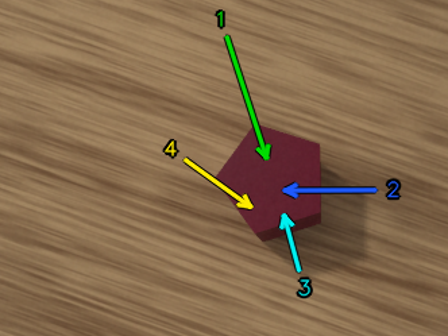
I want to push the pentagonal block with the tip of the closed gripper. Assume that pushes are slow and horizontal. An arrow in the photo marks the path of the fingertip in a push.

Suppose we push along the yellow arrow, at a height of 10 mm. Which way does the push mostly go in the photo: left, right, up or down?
right

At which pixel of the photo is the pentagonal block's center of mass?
(276, 186)

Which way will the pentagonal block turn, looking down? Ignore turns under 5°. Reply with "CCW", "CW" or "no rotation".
CCW
